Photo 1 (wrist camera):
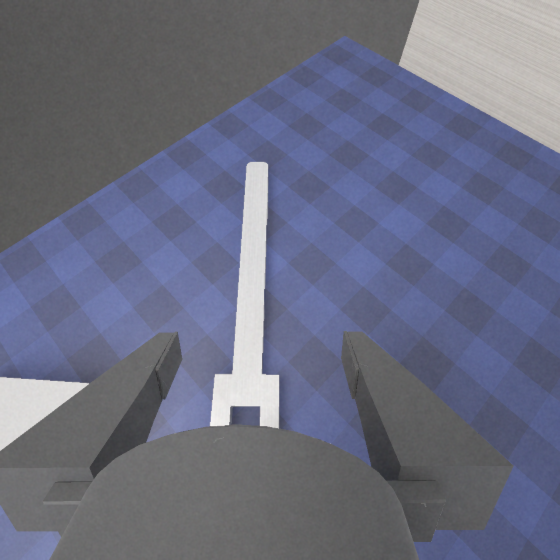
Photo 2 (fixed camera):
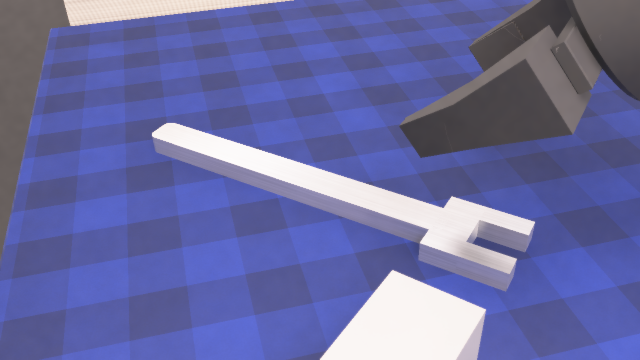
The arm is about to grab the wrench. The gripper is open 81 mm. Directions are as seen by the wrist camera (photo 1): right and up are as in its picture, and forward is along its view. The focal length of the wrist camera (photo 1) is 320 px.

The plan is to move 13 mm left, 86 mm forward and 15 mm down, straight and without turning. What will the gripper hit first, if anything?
The table

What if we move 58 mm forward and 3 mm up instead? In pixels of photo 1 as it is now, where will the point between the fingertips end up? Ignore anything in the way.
(266, 323)

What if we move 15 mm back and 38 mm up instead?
(259, 268)

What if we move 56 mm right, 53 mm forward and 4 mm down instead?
(349, 334)

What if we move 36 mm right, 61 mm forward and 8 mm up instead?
(317, 315)

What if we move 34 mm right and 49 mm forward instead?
(316, 329)

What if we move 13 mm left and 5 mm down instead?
(234, 354)

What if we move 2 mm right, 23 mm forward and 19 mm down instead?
(267, 369)

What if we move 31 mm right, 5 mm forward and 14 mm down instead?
(321, 371)
